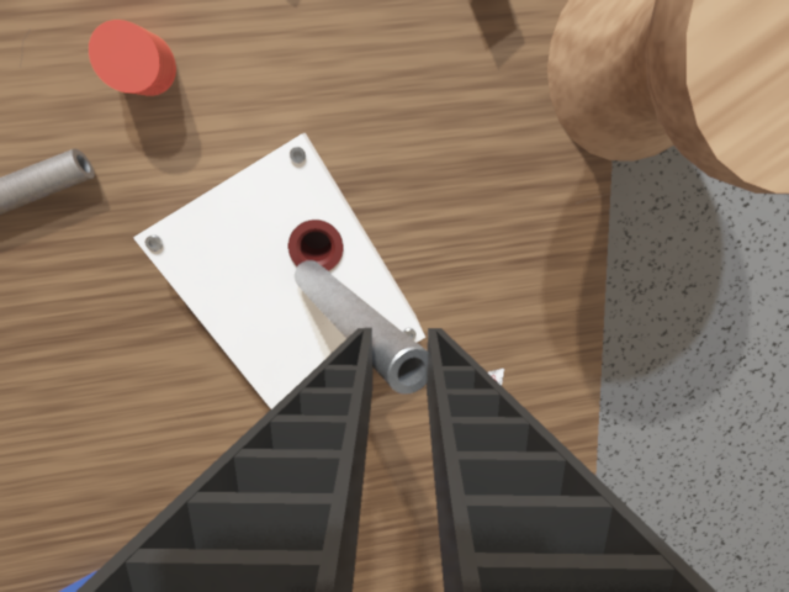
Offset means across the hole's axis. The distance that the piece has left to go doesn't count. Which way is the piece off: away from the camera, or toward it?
away
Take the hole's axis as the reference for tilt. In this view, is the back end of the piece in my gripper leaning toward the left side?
No
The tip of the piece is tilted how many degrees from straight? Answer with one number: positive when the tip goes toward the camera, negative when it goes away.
-4°
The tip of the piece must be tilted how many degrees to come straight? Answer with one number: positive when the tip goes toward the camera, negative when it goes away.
+4°
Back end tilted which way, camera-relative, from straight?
Toward the camera.
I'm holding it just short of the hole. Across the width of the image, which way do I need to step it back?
To the right.
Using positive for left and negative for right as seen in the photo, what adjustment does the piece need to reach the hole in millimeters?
-2 mm
